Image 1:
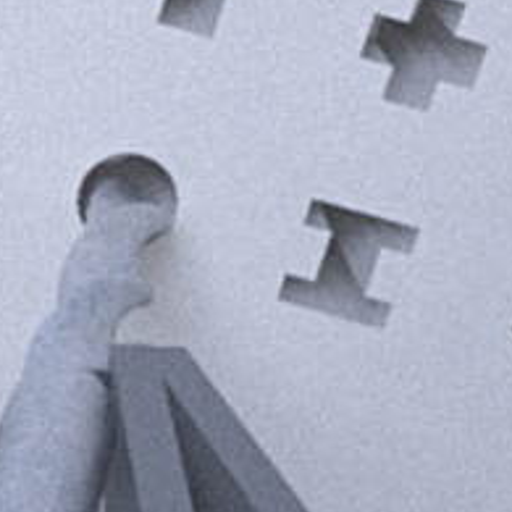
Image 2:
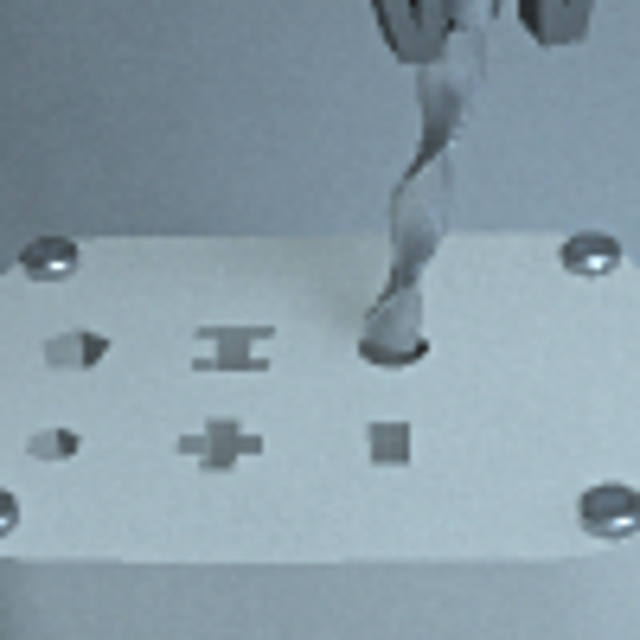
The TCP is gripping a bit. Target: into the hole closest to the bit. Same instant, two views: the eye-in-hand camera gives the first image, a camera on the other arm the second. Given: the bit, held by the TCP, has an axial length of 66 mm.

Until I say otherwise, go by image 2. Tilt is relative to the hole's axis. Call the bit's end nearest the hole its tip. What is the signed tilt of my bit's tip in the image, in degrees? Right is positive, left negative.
-12°
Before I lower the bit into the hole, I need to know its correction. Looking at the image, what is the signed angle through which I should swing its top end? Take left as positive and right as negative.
12°
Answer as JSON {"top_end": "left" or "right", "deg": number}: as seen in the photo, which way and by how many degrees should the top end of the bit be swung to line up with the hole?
{"top_end": "left", "deg": 12}
